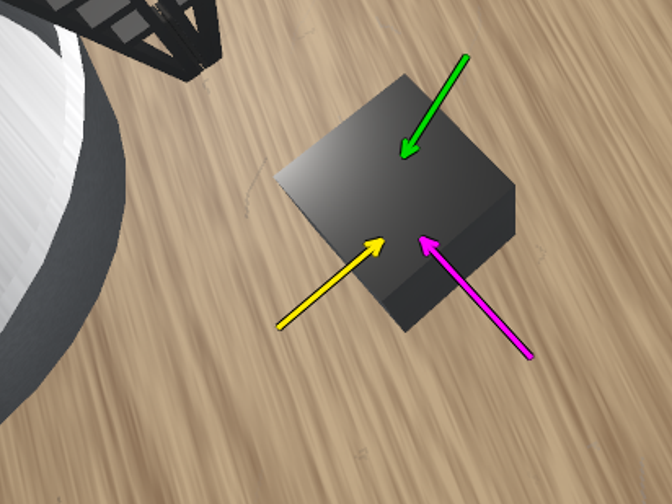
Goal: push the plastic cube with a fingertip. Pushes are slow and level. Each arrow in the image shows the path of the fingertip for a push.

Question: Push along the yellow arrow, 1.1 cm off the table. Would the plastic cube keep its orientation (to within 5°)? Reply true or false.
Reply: true
